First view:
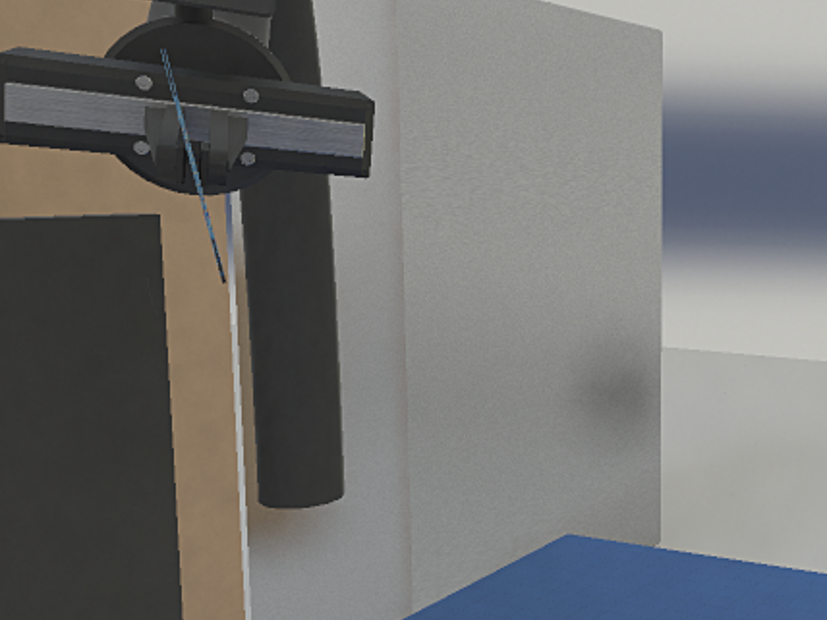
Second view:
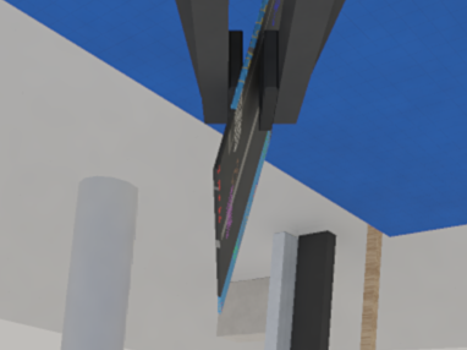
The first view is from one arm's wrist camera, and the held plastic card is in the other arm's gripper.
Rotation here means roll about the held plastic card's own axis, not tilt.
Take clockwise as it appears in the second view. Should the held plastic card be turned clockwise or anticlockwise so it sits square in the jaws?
Anticlockwise
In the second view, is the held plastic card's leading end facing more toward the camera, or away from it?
Away
